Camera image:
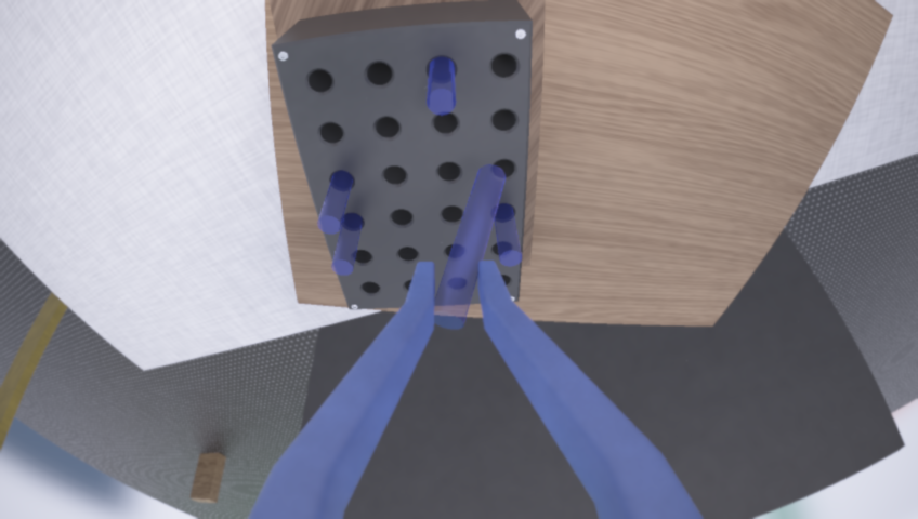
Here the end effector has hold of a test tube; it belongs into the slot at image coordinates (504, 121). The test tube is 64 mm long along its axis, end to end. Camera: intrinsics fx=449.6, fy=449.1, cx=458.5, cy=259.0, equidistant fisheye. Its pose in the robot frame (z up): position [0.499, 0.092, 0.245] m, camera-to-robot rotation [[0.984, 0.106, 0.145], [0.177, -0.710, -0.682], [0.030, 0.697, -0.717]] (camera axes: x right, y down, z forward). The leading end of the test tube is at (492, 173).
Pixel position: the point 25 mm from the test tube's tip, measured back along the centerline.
(477, 222)
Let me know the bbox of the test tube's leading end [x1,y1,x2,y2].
[479, 164, 504, 183]
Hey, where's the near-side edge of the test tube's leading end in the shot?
(489, 164)
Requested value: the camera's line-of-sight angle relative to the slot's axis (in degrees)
27
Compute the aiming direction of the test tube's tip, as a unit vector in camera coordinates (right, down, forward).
[0.26, -0.80, 0.55]
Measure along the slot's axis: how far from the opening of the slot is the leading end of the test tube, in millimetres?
44.7 mm
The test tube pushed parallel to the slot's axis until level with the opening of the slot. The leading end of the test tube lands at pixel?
(483, 121)
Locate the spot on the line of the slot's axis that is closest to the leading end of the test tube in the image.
(517, 173)
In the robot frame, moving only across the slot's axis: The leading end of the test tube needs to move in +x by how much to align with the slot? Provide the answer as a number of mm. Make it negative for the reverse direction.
+9.6
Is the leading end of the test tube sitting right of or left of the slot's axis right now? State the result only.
Left
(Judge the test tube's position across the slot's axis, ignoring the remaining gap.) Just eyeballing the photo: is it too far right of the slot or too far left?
It's too far left.
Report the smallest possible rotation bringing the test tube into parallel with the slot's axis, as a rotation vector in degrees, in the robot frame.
[-14, 14, 0]
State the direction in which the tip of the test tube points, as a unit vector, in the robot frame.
[0.25, 0.24, -0.94]
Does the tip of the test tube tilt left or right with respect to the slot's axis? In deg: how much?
19° right
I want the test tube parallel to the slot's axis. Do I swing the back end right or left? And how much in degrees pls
19° right
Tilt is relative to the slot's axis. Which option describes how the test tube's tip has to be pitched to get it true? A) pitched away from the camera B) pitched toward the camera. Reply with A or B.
A
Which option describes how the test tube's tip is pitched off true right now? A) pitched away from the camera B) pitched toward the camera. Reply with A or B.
B
